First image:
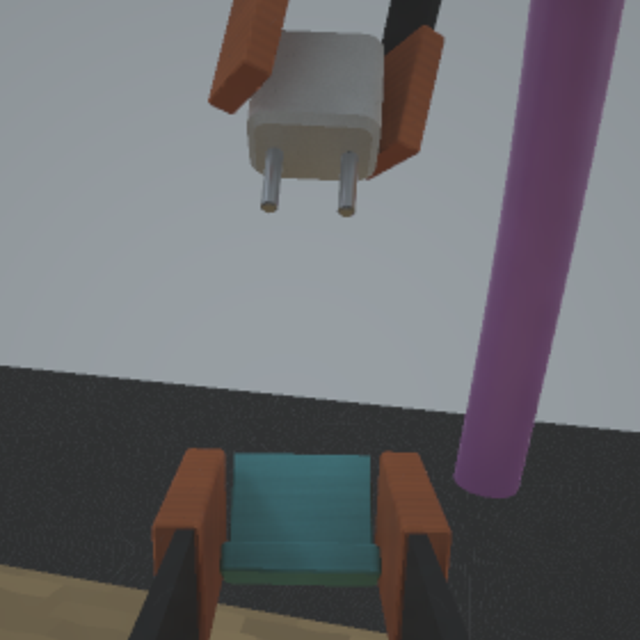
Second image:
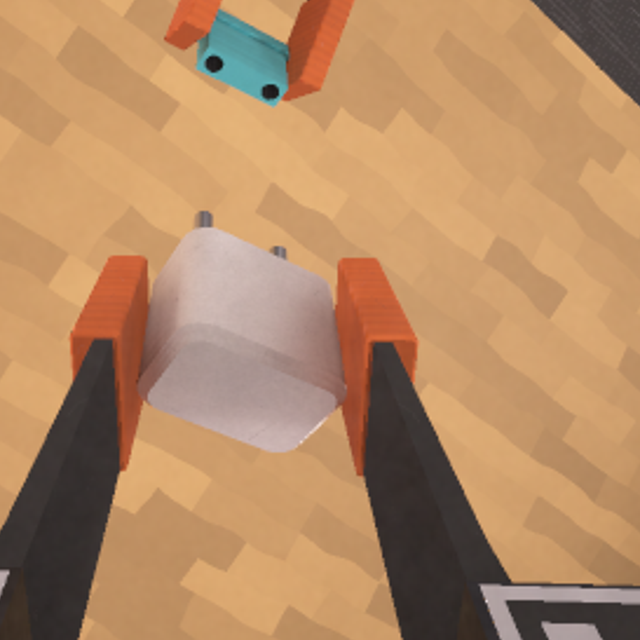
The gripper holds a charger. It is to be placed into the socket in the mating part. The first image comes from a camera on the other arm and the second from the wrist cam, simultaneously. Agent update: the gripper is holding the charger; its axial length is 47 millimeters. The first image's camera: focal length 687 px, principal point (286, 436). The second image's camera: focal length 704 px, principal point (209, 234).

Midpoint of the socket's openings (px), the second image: (242, 78)
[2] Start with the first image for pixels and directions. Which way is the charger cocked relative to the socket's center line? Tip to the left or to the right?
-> Left
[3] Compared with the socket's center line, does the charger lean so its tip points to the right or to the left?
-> Left
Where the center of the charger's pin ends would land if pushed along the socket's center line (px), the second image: (240, 78)
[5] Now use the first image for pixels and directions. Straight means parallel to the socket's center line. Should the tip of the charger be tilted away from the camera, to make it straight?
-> No
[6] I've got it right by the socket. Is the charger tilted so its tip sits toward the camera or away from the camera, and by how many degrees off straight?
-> Tip away from the camera, 6°
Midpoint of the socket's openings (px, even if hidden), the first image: (302, 462)
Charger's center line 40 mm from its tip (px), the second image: (241, 369)
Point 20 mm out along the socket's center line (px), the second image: (242, 116)
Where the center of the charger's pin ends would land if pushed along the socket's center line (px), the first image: (303, 462)
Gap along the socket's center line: 66.9 mm
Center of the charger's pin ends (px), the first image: (307, 210)
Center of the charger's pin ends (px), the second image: (241, 235)
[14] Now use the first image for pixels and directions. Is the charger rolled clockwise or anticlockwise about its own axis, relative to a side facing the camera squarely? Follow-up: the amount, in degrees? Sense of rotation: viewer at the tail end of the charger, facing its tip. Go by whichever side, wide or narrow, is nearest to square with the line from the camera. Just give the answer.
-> Clockwise, 3 deg
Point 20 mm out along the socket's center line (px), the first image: (303, 376)
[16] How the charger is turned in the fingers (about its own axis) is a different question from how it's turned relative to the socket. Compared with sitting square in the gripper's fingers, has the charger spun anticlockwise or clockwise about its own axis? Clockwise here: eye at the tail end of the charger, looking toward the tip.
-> Clockwise
